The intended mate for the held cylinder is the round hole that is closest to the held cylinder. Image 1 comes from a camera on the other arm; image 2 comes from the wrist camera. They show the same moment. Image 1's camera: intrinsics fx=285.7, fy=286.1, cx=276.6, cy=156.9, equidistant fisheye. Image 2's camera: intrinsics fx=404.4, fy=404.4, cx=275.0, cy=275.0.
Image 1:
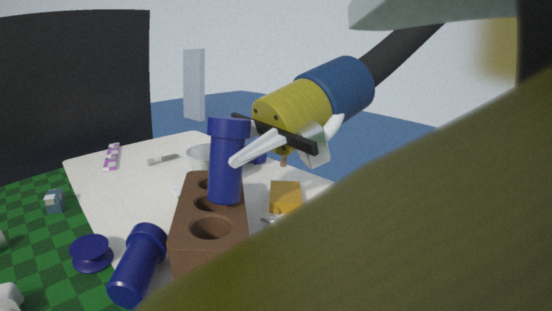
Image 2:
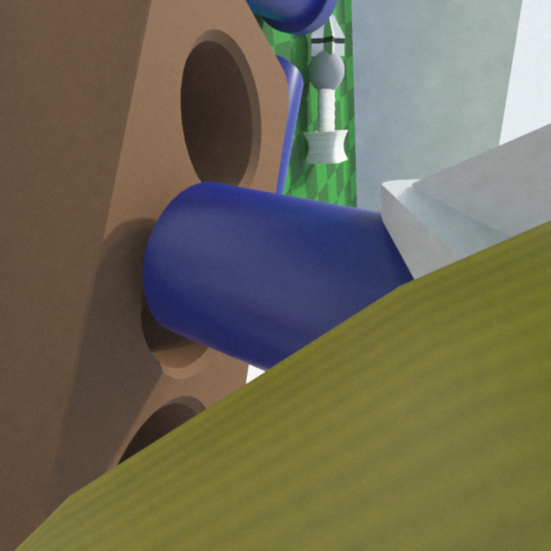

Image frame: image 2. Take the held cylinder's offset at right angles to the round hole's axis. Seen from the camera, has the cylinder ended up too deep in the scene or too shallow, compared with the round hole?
Too shallow
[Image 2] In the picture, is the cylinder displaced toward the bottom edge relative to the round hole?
No
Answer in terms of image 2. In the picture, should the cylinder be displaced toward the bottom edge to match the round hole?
Yes
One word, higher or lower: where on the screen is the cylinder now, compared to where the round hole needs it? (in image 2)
higher
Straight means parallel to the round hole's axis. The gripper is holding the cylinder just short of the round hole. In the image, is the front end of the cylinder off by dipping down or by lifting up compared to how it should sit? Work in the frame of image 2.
up
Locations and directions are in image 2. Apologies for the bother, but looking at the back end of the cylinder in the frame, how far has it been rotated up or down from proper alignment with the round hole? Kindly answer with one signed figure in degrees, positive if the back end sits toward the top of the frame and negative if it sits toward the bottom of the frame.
-9°
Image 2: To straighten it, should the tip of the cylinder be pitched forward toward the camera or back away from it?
The tip should be pitched forward toward the camera.
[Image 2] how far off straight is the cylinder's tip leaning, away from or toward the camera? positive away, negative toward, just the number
+6°
